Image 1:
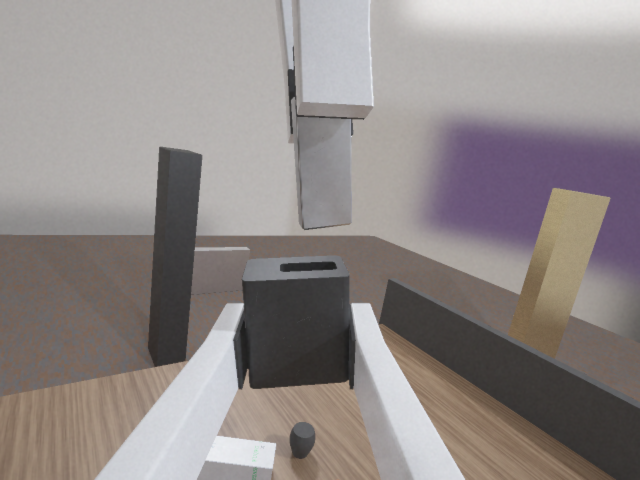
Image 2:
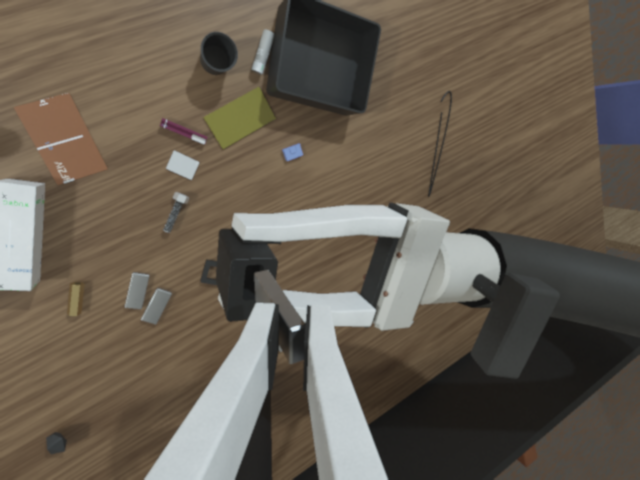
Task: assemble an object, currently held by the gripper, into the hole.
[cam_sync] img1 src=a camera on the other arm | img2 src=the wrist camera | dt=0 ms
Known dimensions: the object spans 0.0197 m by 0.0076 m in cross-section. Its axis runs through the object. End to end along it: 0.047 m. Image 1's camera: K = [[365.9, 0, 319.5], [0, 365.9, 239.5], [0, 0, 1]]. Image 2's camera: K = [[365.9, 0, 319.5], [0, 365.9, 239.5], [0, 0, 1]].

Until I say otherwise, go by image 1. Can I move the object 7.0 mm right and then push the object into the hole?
Not yet. That move goes the wrong way. Swing the object's tail end 6° to the far side, pivoting on its leading end. Turn it 9° clockwise, as seen from its tail end. Move the object 7.0 mm left. Then guide it straight in.
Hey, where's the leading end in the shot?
[325, 225]
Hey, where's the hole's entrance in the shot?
[308, 266]
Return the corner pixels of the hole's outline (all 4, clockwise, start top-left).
[280, 263], [334, 261], [338, 269], [279, 272]
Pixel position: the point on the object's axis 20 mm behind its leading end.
[323, 173]
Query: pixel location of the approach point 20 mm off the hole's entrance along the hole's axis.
[307, 217]
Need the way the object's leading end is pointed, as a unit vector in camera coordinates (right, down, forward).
[0.04, 0.94, 0.35]
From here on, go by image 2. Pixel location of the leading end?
[261, 286]
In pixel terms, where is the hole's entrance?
[253, 282]
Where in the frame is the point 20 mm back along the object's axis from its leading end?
[275, 308]
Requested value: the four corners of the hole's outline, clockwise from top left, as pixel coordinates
[245, 265], [264, 264], [260, 299], [242, 300]
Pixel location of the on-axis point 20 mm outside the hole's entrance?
[261, 301]
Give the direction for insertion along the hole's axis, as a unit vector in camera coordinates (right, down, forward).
[-0.37, -0.39, 0.84]
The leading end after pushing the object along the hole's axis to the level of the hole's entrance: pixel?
[254, 271]
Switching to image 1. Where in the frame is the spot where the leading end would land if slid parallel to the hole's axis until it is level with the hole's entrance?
[325, 265]
